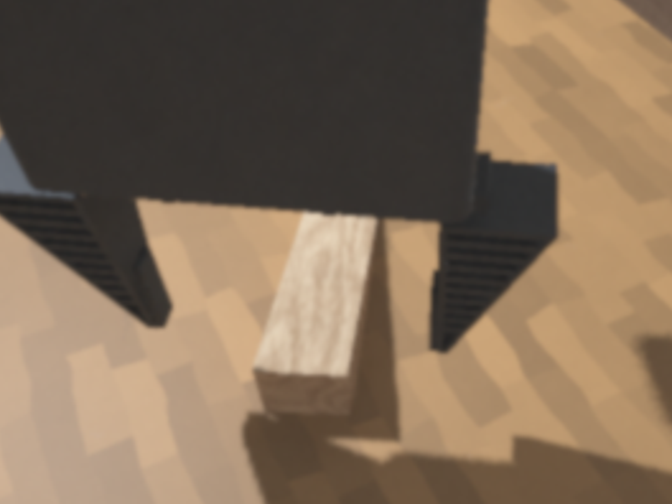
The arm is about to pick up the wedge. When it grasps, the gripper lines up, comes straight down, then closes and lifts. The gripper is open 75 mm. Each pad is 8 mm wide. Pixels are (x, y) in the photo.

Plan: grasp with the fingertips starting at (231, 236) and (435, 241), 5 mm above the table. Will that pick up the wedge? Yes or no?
Yes
